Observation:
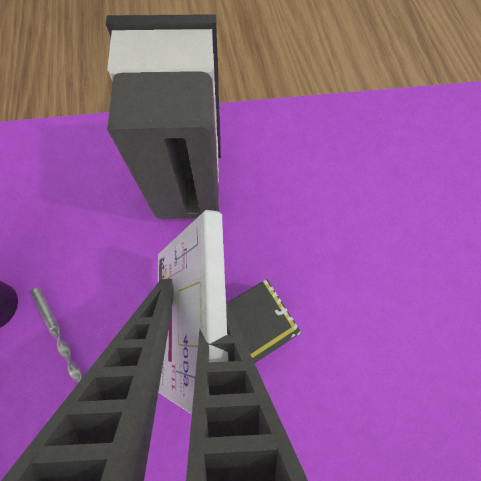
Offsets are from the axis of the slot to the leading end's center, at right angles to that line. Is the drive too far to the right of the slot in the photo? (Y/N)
N
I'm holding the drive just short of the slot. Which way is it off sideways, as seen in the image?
Left.
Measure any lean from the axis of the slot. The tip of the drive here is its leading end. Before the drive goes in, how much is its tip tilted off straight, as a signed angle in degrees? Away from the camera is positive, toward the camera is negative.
-4°
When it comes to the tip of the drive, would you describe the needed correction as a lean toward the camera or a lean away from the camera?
Away
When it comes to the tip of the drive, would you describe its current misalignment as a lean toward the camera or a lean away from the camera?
Toward
